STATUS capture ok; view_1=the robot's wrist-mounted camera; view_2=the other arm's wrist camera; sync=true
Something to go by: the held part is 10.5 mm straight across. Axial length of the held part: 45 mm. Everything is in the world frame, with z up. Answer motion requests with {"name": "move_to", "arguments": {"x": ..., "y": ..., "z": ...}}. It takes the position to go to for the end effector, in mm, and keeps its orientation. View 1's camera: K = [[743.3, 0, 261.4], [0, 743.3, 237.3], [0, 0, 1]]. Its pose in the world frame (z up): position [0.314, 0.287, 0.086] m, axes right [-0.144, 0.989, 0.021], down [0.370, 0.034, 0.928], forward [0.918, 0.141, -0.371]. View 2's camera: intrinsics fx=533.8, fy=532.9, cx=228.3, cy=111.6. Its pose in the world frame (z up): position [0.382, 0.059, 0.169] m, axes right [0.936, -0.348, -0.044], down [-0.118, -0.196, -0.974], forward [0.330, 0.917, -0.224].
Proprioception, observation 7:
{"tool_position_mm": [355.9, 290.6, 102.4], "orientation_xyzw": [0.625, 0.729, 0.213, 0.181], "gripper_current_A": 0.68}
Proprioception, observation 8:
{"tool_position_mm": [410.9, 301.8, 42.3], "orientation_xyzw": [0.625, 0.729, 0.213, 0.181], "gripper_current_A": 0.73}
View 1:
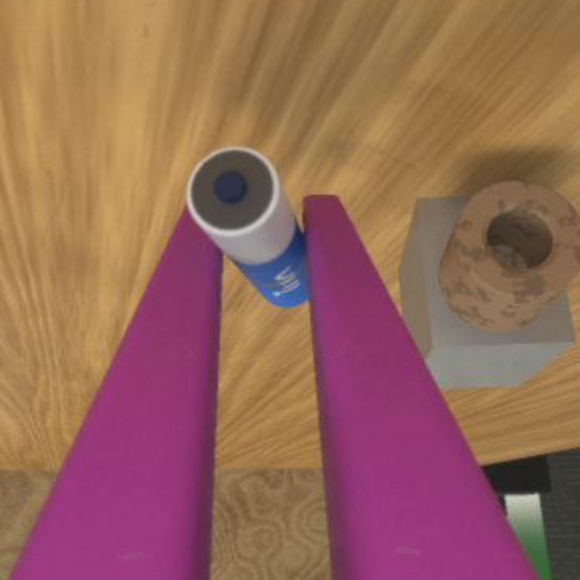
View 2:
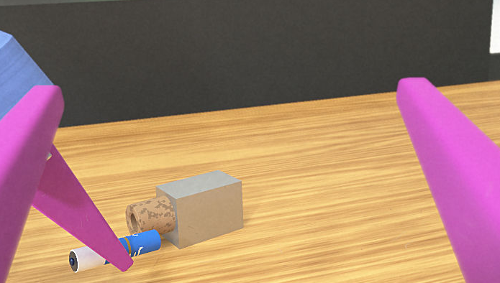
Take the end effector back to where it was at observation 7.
{"name": "move_to", "arguments": {"x": 355.9, "y": 290.6, "z": 102.4}}
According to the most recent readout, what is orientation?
[0.625, 0.729, 0.213, 0.181]
